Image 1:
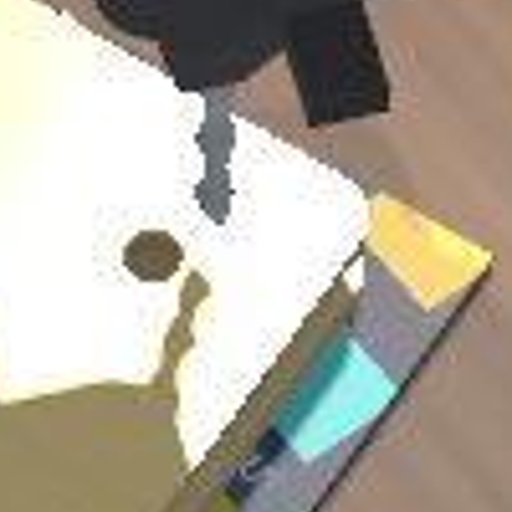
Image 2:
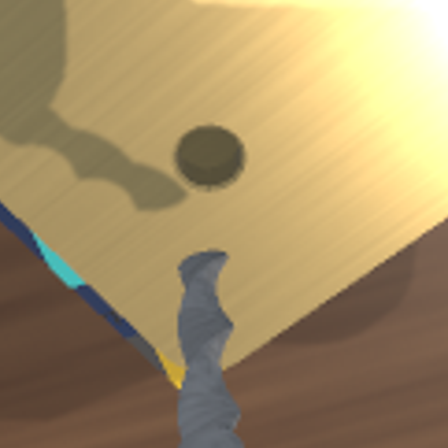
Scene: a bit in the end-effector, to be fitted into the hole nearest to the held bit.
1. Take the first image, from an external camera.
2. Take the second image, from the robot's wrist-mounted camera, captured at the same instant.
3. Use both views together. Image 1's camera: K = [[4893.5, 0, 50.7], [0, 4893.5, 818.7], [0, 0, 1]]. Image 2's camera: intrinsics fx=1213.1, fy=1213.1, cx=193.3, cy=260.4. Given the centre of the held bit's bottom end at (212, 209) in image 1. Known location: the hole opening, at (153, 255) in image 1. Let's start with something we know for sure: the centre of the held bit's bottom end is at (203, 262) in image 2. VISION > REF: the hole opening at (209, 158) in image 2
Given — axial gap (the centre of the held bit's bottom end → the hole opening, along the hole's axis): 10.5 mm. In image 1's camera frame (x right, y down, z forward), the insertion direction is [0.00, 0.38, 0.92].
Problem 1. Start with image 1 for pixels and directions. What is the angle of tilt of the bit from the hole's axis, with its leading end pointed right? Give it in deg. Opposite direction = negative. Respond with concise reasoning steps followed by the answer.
Leading end at (212, 209)
30 mm back along its center line: (213, 98)
If it were straight, that would be at (218, 95)
The difference has a component of 4.3 px left
At about 7.6 px/mm, that's 4.3 / 7.6 = 0.6 mm
Its back end leans asin(0.6 / 30) = 1° that way, so its leading end points right
Final answer: 1
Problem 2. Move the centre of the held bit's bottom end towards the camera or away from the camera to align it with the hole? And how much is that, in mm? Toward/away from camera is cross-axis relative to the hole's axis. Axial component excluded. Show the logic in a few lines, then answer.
Image 1: leading end at (212, 209), hole at (153, 255)
Image 2: leading end at (203, 262), hole at (209, 158)
Let g be the gap along the axis, d the offset away from image 1's camera, and s the offset to the right in image 1
s ≈ 7.9 mm
In image 1 it looks 6.5 mm out along the axis: 0.49 g + 0.87 d - 0.01 s = 6.5
In image 2 it looks -1.5 mm across the axis (right is positive): 0.92 d - 0.39 s = -1.5
Solving: g = 10.4 mm, d = 1.7 mm
Final answer: 1.7 mm towards
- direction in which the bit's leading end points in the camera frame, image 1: [0.02, 0.37, 0.93]
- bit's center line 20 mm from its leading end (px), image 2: (207, 360)
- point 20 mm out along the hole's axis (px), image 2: (214, 242)
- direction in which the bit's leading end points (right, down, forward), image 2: [-0.01, -0.49, 0.87]
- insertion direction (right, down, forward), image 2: [-0.02, -0.51, 0.86]
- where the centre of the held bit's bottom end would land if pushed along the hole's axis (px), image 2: (201, 218)
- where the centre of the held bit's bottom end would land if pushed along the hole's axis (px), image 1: (210, 247)
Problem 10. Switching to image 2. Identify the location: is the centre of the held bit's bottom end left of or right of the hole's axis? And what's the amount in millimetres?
1.4 mm left
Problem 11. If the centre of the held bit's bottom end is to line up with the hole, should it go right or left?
right
